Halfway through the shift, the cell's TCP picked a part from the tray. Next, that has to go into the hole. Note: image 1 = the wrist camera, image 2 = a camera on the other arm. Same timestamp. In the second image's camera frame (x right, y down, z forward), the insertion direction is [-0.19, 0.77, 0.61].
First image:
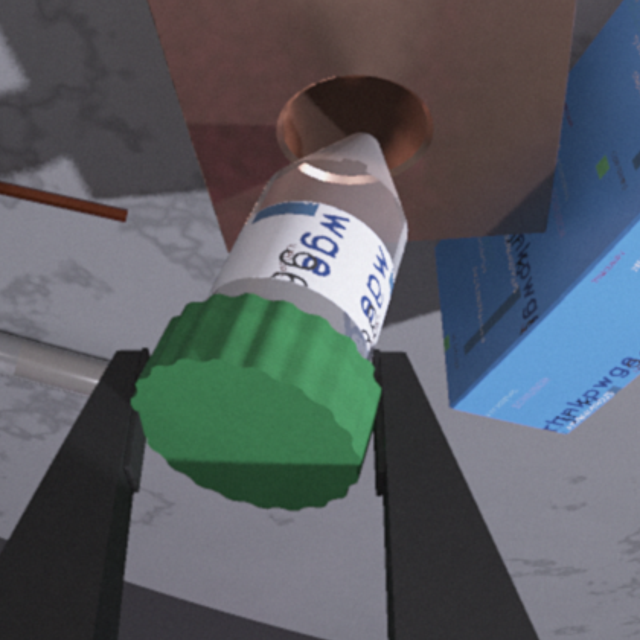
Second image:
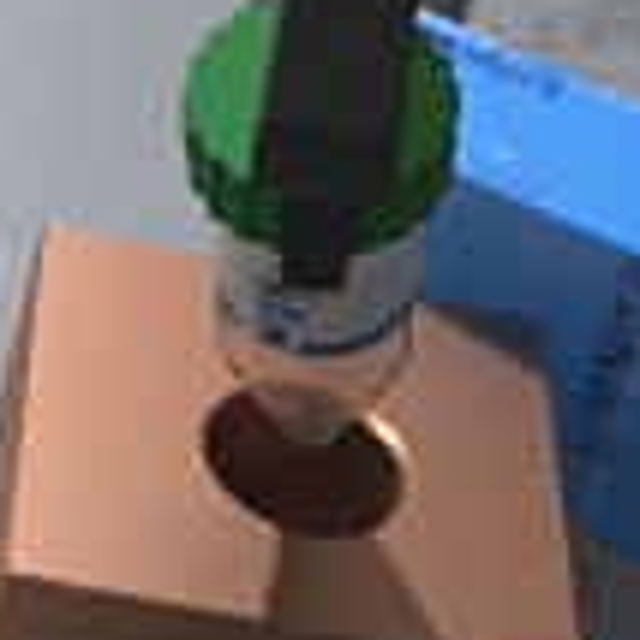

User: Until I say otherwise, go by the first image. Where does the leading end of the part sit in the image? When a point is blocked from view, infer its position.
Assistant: (362, 147)
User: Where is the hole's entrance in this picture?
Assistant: (355, 132)
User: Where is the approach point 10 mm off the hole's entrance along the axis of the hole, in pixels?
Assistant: (356, 181)
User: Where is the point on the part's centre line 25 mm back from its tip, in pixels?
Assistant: (320, 251)
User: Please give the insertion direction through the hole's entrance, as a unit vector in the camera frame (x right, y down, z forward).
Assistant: [0.00, -0.81, 0.59]
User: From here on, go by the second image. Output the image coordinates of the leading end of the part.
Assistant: (312, 428)
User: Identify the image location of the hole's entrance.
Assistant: (307, 458)
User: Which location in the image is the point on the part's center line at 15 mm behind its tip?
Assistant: (314, 349)
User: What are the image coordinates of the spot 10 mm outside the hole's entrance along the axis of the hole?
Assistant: (331, 393)
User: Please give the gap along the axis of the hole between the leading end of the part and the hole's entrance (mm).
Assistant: 3.4
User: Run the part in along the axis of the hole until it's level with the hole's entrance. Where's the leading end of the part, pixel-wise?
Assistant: (304, 450)
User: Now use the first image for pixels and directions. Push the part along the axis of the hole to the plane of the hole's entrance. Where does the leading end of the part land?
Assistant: (362, 130)
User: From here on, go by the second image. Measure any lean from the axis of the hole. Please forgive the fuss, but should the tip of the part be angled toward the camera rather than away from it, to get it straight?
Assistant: Yes
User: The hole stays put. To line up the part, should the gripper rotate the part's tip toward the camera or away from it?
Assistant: Rotate the tip 17° toward the camera.
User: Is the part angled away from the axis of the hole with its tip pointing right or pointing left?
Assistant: Right
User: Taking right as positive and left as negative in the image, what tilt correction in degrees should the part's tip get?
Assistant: -10°
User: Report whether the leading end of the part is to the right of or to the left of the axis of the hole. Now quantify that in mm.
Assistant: 0.6 mm left
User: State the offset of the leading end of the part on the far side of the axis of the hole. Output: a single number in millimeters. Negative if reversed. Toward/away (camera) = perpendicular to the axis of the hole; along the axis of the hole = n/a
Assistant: 1.0
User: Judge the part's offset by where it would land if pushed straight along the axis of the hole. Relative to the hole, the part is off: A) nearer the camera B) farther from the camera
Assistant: B
